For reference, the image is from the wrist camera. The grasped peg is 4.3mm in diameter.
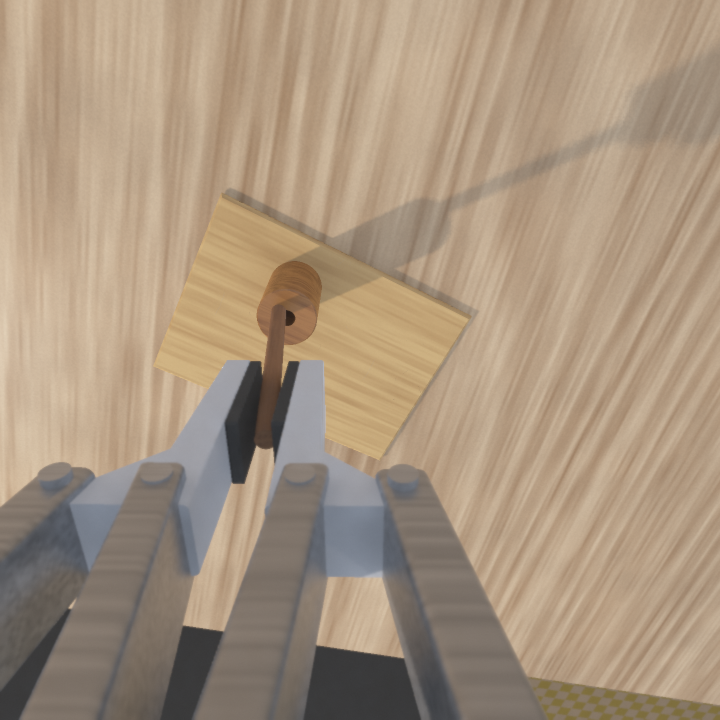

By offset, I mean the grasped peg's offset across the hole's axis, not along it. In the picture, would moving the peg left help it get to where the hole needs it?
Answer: No
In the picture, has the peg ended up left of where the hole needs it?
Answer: Yes
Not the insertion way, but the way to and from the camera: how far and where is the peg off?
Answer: 1.4 mm too close to the camera
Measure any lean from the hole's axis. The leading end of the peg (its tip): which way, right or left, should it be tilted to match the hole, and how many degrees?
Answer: Right, 4°
